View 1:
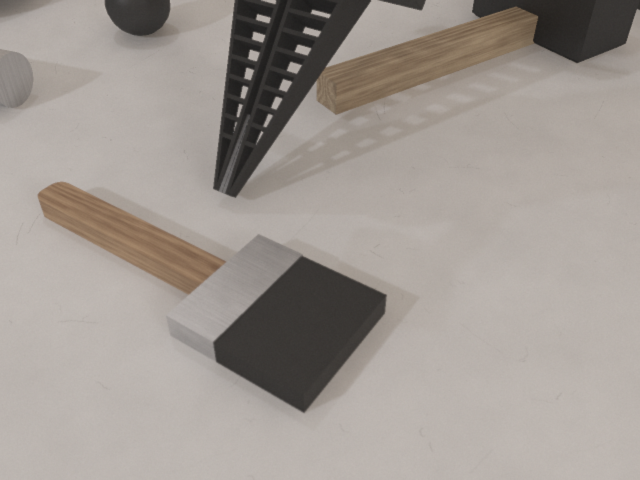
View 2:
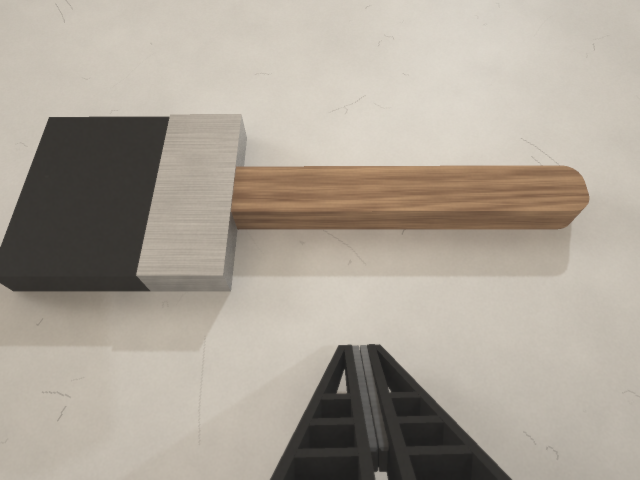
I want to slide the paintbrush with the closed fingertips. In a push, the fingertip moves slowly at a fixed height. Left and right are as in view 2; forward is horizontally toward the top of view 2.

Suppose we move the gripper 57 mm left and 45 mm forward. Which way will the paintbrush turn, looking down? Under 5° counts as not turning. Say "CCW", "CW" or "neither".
CW

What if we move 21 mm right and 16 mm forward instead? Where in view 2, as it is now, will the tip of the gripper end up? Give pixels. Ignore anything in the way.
[426, 298]

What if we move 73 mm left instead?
[105, 354]
